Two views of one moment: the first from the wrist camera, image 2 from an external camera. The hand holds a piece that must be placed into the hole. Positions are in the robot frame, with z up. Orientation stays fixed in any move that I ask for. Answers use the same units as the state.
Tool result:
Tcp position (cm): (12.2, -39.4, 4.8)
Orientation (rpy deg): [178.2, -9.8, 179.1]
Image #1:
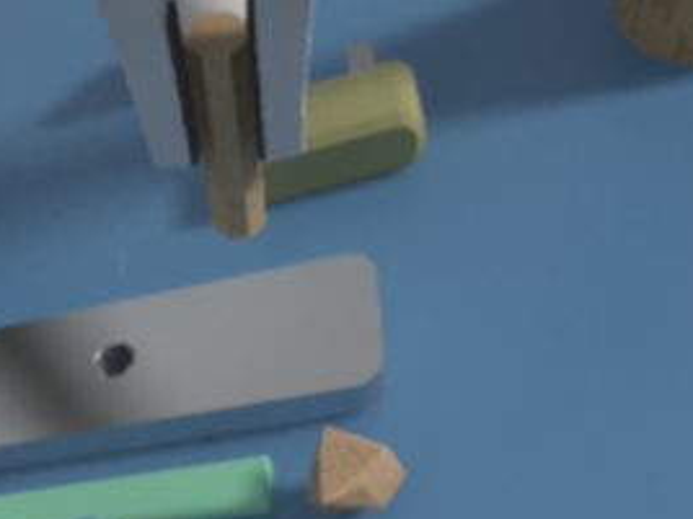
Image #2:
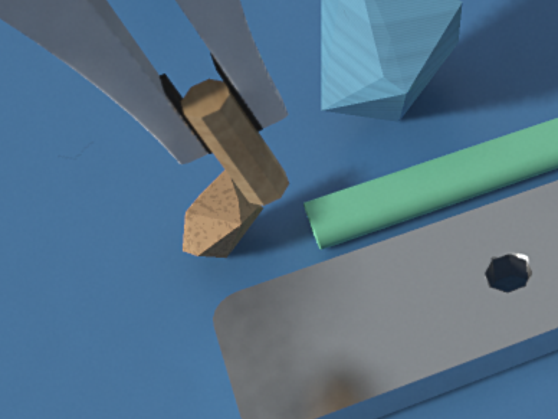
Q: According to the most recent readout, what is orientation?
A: [178.2, -9.8, 179.1]
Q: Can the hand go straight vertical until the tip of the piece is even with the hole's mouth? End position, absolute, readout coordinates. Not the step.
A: (12.2, -39.4, 1.4)
